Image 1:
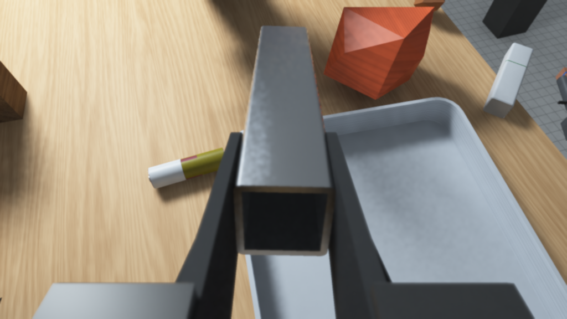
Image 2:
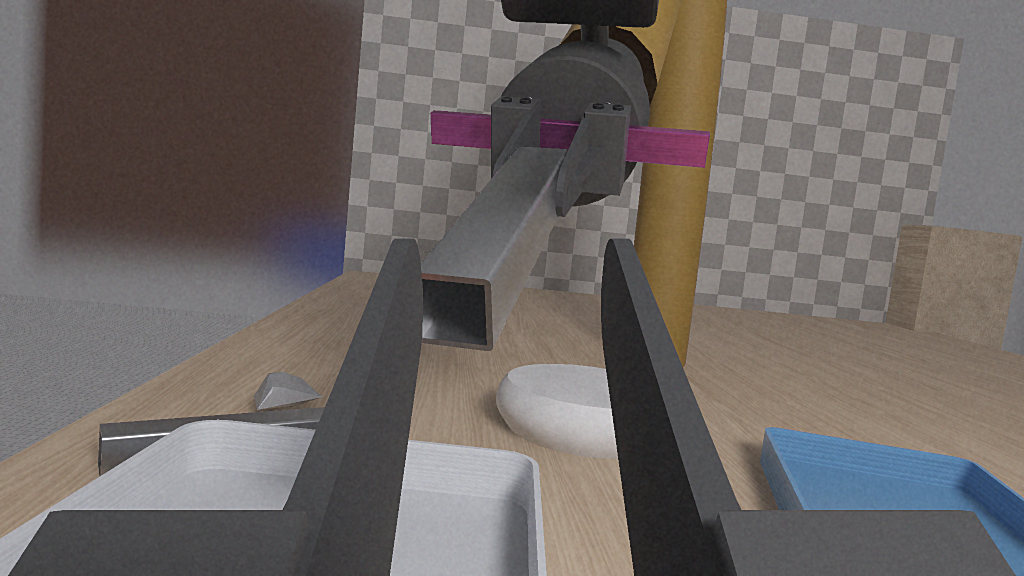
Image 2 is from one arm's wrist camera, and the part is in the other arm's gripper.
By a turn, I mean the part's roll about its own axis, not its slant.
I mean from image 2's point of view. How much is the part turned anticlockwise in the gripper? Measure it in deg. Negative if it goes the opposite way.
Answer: 2
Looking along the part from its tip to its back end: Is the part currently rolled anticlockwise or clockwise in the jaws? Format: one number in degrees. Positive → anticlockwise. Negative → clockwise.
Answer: 2
